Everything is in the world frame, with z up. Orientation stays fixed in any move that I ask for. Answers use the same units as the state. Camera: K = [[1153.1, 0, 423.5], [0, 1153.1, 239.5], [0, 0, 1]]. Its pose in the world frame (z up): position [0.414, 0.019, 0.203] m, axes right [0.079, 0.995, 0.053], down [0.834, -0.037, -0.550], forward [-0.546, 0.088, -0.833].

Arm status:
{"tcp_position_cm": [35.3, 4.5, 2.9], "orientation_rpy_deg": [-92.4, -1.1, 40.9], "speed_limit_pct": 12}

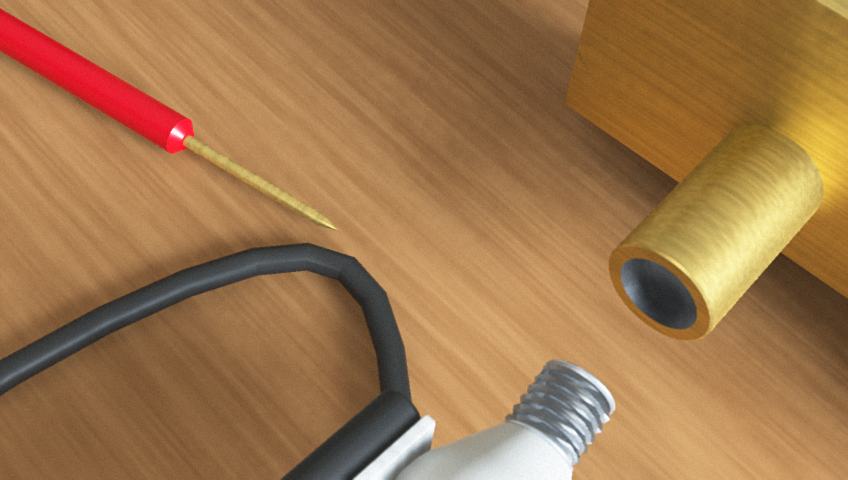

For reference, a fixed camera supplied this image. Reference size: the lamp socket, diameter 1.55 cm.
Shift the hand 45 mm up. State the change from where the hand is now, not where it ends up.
[0.0, 0.0, 4.5]

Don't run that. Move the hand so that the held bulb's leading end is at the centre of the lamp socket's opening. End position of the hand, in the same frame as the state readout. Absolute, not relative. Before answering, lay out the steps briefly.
Now at [35.3, 4.5, 2.9]
Move by [-1.5, 1.5, 0.4]
x: 35.3 - 1.5 = 33.8
y: 4.5 + 1.5 = 6.0
z: 2.9 + 0.4 = 3.3
=> [33.8, 6.0, 3.3]
